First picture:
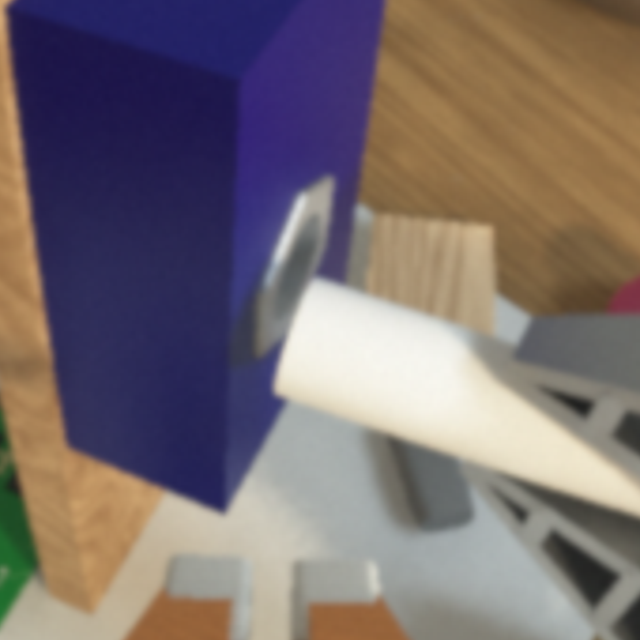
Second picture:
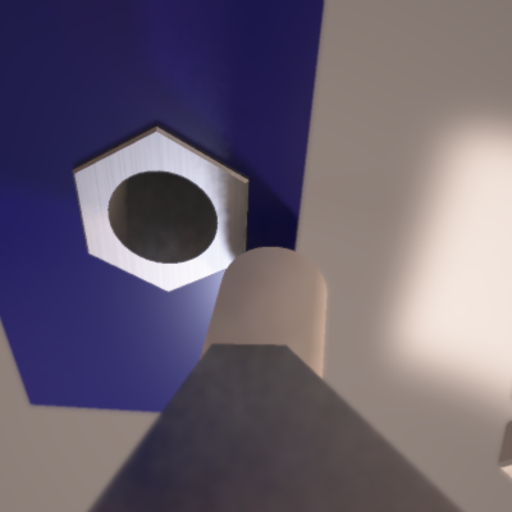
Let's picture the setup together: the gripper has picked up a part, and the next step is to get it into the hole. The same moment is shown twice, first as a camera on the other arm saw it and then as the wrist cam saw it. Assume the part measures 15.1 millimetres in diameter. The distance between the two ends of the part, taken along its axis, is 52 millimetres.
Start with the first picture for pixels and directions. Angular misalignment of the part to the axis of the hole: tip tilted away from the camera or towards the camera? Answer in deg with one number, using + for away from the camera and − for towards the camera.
-6

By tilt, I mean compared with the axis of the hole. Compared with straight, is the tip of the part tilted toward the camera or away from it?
The tip is tilted 6° toward the camera.

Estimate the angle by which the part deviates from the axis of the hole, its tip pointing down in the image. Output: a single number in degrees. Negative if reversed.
1

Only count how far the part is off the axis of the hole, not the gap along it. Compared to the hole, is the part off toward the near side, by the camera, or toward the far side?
Toward the near side, 15.5 mm.

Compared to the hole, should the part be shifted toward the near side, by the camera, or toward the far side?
Toward the far side, 15.5 mm.

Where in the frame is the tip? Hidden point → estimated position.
[295, 335]

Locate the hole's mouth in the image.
[297, 267]

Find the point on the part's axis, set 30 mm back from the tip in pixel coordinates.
[530, 415]

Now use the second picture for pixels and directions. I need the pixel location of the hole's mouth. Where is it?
[163, 220]

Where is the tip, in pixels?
[273, 292]

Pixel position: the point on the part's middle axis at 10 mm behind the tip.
[266, 338]

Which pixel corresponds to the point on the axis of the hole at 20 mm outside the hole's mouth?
[138, 317]

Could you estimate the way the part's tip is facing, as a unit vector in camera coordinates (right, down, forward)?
[0.13, -0.66, 0.74]

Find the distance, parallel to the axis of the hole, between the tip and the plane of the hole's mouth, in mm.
6.2 mm

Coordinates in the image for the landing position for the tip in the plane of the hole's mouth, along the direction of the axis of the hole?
[274, 265]

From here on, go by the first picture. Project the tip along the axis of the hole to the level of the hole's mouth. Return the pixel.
[249, 318]

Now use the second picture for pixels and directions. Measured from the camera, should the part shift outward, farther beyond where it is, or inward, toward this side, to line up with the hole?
Inward

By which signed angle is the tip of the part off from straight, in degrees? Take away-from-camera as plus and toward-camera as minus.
+4°

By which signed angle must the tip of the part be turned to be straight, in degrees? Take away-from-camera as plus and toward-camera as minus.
-4°
